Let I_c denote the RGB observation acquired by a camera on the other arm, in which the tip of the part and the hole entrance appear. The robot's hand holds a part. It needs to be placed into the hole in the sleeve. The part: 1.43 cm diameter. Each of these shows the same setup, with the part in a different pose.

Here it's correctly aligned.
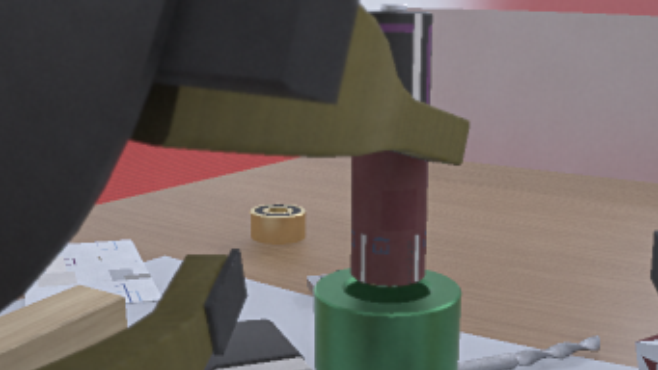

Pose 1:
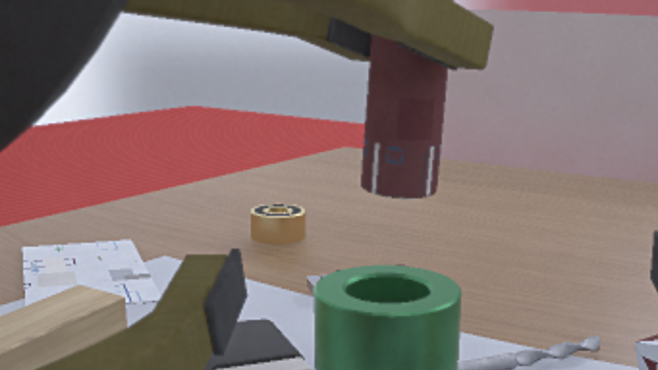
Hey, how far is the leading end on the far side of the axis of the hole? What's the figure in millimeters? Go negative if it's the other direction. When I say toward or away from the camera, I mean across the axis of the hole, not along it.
-0.2
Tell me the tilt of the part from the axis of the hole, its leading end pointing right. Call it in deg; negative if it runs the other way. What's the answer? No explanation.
-3
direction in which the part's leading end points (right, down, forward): [-0.09, 0.98, 0.16]

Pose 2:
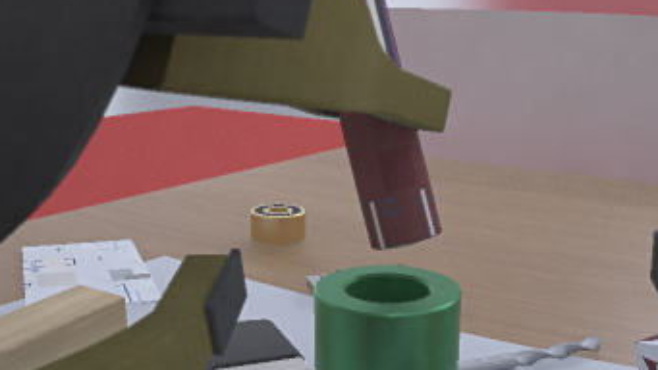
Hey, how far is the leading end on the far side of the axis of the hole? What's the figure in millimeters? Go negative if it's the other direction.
+4.8
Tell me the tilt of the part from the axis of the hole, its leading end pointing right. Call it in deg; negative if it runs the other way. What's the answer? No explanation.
+15
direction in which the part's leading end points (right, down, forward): [0.24, 0.97, -0.01]

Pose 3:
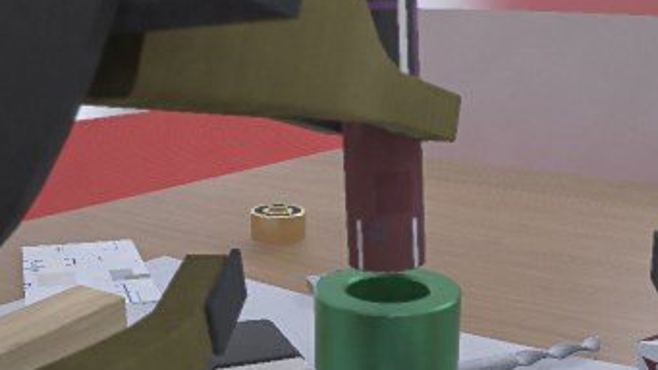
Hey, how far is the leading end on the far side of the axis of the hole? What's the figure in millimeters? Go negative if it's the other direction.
-4.3
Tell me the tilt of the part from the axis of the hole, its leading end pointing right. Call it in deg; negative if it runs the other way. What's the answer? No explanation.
+3
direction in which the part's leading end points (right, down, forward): [0.03, 1.00, 0.08]
